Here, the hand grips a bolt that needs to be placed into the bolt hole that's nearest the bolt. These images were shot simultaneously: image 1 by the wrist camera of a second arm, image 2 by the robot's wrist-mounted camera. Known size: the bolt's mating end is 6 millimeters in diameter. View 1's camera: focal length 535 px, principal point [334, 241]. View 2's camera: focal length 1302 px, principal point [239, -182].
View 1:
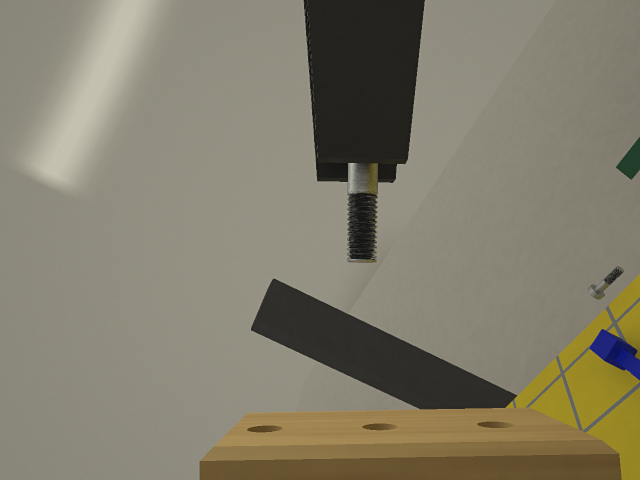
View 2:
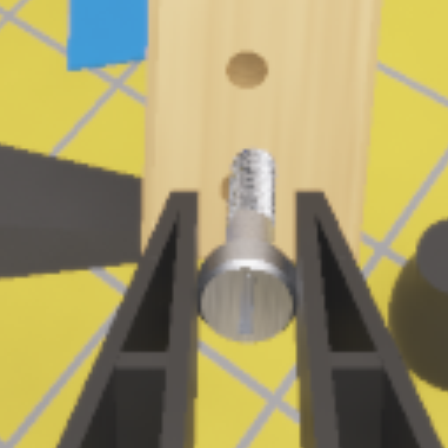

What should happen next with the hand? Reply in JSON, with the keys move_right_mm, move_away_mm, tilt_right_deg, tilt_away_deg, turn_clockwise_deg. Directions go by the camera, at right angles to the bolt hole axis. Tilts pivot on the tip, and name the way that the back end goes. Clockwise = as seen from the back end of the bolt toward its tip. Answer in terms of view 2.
{"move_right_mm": -0.1, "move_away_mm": 2.5, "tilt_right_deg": 4, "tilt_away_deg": -2, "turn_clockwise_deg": 0}
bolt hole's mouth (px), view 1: [379, 426]
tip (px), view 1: [361, 262]
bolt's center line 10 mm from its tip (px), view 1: [362, 209]
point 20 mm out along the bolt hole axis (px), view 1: [376, 315]
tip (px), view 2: [253, 166]
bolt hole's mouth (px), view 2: [246, 70]
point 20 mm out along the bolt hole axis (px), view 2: [251, 141]
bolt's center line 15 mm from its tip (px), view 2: [249, 240]
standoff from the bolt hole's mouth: 30.1 mm
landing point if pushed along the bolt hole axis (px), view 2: [246, 55]
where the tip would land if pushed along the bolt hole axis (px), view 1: [366, 427]
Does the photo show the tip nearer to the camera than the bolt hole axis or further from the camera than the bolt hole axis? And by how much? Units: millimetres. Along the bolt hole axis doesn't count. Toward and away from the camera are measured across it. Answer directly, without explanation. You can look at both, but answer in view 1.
nearer, 0.3 mm
